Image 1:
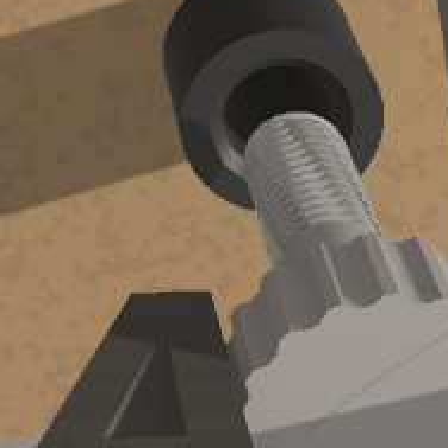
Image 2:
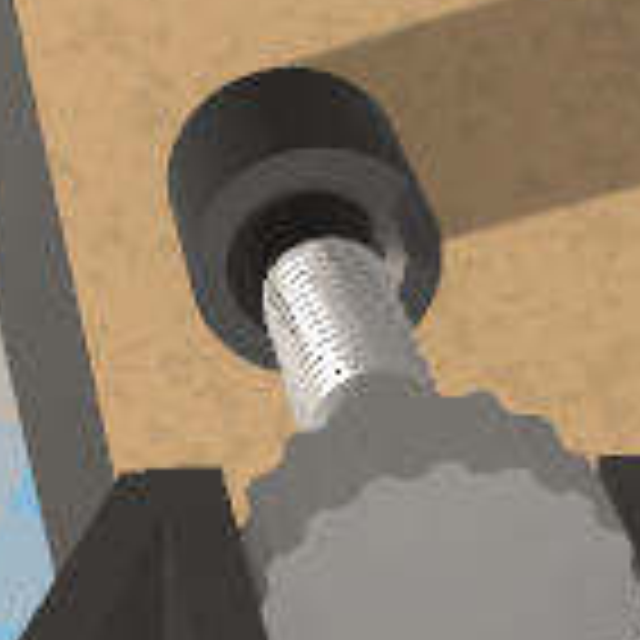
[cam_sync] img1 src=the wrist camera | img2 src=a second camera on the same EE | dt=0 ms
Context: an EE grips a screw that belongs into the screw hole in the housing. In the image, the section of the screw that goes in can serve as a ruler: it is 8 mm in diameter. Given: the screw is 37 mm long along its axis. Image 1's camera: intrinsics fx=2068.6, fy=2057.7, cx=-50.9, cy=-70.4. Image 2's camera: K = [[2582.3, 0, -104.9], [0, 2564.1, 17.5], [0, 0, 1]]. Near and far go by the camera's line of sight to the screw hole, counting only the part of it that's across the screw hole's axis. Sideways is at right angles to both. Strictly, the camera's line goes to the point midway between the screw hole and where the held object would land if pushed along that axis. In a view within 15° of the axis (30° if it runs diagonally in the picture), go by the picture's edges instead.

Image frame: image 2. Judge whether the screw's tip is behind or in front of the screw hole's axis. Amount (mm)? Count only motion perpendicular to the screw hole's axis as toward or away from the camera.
0 mm
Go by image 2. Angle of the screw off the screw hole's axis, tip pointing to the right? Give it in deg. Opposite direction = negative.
0
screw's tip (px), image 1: (294, 156)
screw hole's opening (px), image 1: (282, 122)
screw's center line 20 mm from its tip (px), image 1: (341, 289)
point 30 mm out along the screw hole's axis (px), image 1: (352, 321)
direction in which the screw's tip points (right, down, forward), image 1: [0.00, -0.34, 0.94]
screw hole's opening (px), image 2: (316, 263)
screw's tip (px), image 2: (326, 292)
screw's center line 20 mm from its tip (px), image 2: (384, 457)
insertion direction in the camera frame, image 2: [0.00, -0.34, 0.94]
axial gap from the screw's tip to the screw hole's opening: 5 mm
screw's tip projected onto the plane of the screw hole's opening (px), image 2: (313, 257)
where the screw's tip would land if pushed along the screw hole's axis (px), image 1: (284, 128)
